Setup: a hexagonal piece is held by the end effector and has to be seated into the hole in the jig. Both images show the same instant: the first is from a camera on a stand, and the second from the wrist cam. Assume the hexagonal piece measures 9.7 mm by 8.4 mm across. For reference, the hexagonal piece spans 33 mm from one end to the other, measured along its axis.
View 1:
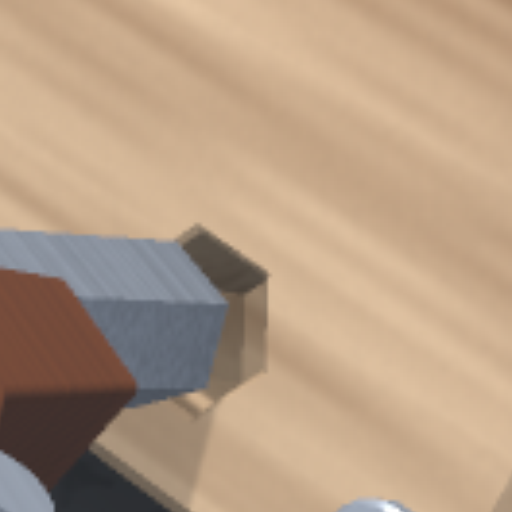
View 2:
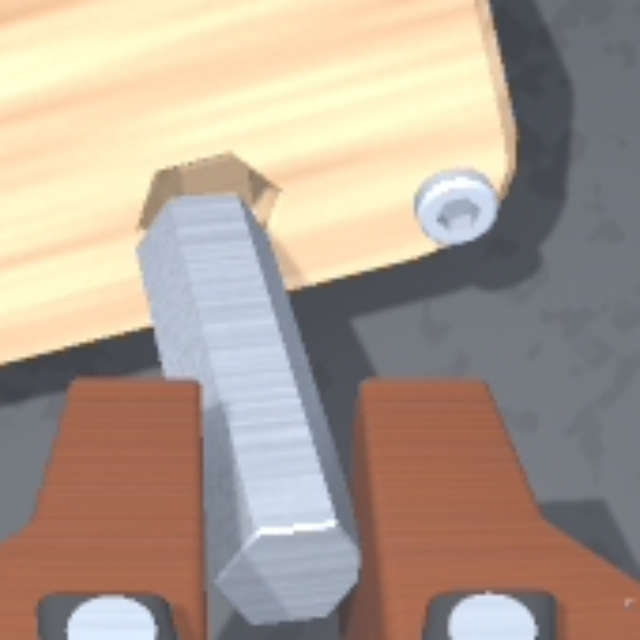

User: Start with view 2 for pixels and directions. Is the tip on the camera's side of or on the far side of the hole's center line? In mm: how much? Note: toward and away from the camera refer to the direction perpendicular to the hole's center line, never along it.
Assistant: Far side, 1 mm
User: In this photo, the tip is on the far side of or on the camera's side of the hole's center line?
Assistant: Far side
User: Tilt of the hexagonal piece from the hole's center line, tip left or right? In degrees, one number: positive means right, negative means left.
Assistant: -5
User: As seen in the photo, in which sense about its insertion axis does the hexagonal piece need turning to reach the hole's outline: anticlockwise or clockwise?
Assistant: anticlockwise
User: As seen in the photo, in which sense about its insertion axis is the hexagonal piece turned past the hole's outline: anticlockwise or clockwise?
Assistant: clockwise
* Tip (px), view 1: [156, 325]
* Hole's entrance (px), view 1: [193, 323]
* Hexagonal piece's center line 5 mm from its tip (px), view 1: [108, 323]
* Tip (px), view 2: [201, 239]
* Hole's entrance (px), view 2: [210, 213]
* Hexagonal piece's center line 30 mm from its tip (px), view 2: [283, 543]
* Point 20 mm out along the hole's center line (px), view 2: [235, 405]
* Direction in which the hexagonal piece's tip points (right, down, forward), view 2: [-0.15, -0.65, 0.75]
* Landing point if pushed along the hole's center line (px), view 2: [199, 225]
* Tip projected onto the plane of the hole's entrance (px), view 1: [174, 327]
